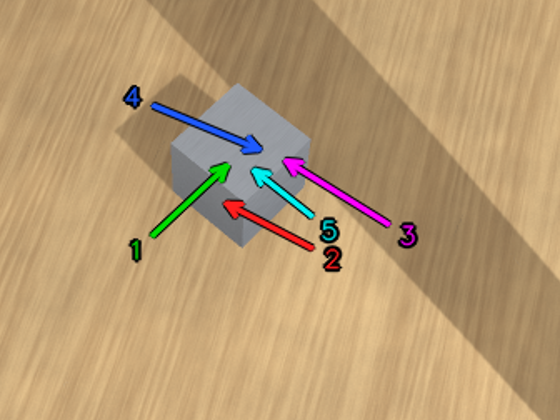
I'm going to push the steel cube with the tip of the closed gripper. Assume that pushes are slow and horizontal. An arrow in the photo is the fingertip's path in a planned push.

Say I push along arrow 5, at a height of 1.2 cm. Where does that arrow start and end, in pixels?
From [311, 215] to [254, 170]

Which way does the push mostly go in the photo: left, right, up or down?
left

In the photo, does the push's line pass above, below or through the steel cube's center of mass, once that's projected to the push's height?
Above it

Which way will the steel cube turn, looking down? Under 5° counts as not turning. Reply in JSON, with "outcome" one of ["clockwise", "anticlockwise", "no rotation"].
{"outcome": "anticlockwise"}
